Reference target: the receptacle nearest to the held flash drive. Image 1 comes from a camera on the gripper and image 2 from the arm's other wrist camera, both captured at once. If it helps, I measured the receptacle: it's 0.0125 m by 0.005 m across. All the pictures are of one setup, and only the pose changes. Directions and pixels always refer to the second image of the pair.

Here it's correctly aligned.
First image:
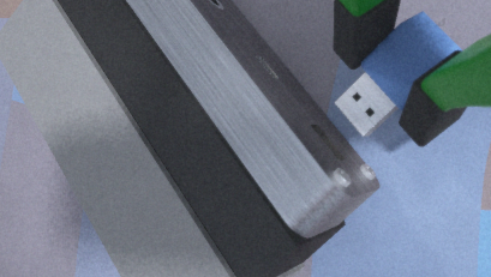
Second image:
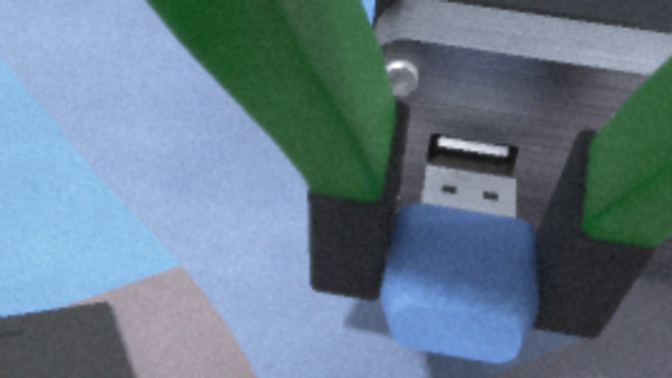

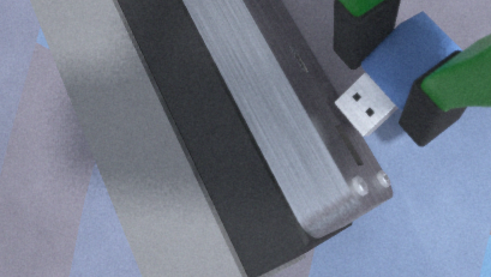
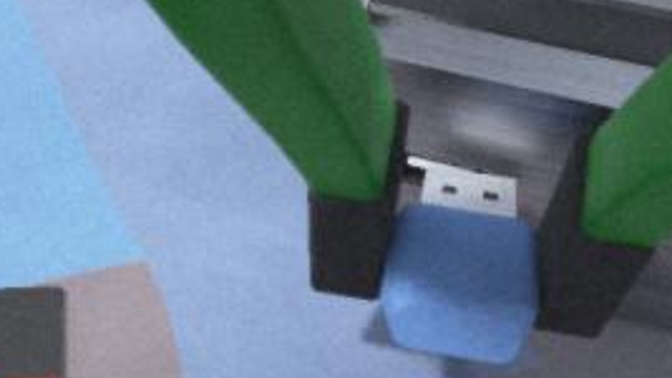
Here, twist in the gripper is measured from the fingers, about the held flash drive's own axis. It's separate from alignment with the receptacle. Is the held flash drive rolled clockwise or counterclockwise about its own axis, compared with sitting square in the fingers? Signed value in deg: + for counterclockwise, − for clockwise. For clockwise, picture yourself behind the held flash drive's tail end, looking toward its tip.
0

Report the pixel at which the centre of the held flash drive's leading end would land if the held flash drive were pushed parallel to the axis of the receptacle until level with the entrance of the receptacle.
(476, 170)

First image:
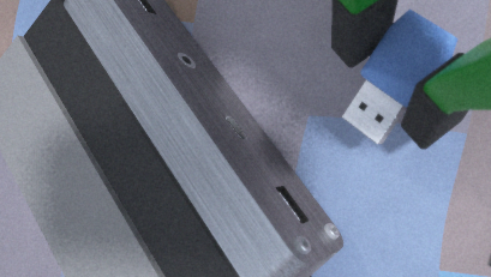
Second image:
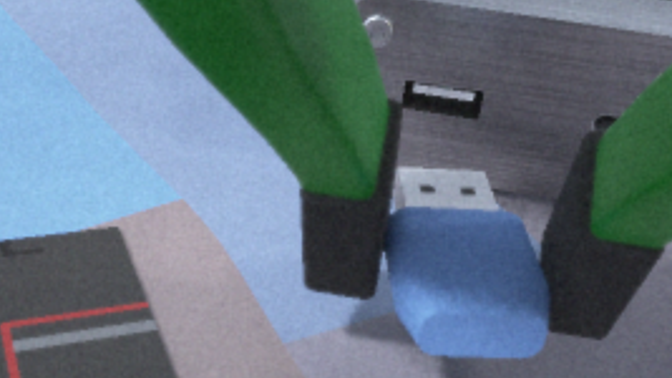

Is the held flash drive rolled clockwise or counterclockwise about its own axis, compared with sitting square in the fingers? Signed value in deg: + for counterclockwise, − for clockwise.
0

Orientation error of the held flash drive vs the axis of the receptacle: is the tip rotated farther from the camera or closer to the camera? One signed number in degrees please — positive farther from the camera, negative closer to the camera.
0

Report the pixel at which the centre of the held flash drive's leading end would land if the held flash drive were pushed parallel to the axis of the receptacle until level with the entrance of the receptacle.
(451, 90)

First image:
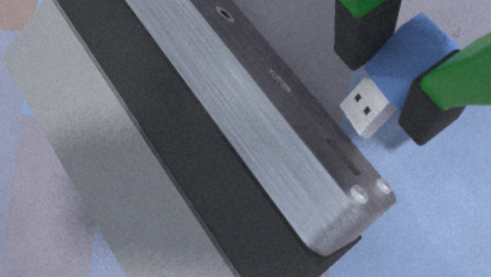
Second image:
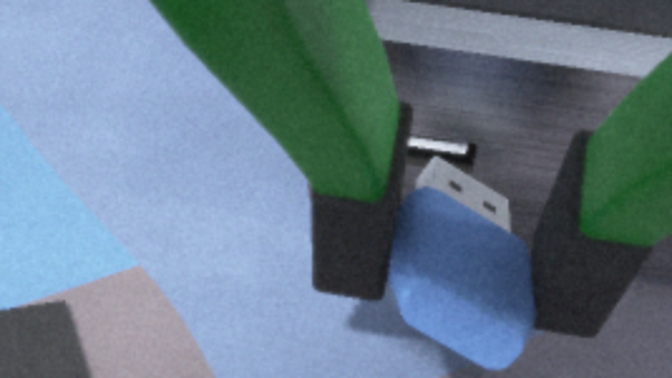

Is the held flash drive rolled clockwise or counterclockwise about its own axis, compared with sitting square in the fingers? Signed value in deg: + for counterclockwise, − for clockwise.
-25

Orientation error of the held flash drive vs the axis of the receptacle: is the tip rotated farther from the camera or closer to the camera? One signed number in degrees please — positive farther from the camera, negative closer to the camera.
2

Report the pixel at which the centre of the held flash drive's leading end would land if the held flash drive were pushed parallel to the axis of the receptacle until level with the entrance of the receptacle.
(464, 161)

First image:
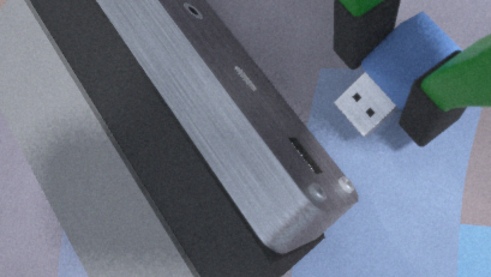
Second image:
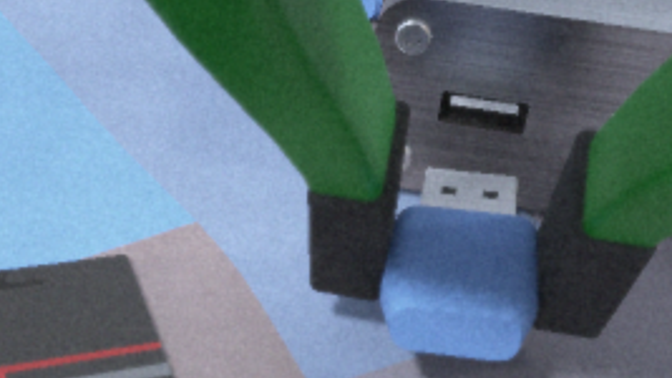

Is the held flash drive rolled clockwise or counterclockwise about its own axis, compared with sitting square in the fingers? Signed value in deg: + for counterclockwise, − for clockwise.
4

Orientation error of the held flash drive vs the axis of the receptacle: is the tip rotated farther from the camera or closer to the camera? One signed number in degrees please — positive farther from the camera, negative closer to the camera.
0

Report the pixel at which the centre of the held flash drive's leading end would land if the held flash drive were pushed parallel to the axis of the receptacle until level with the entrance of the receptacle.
(474, 135)
